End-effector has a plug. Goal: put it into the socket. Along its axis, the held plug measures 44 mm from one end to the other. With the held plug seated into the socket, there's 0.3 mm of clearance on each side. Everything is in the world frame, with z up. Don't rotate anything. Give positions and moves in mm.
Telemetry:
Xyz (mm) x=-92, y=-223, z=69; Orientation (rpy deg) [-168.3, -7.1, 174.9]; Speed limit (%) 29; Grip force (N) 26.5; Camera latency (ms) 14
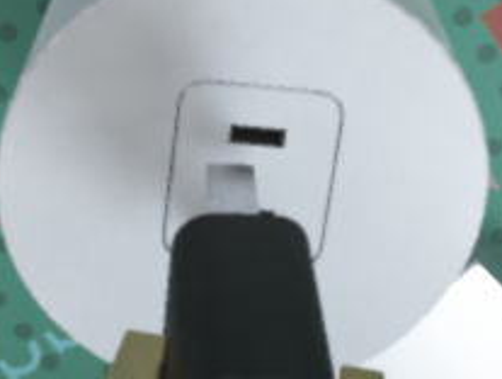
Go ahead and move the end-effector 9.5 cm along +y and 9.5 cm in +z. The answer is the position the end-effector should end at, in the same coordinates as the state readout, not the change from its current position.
x=-92, y=-128, z=164
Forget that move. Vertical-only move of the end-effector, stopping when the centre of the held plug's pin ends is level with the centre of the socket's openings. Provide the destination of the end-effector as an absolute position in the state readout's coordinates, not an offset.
x=-92, y=-223, z=67
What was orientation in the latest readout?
[-168.3, -7.1, 174.9]
